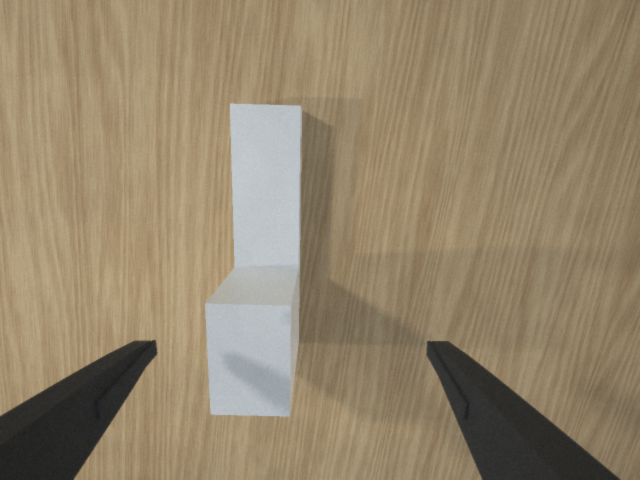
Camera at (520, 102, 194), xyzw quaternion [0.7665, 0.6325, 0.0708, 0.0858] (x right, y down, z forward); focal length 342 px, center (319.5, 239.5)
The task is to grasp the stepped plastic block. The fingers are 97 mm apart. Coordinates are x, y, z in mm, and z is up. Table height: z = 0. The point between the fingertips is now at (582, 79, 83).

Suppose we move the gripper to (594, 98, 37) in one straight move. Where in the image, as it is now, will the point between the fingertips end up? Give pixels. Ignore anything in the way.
(341, 314)

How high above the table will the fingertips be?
37 mm

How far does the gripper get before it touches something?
About 28 mm

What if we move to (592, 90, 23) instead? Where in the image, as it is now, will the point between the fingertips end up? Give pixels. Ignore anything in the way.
(323, 302)
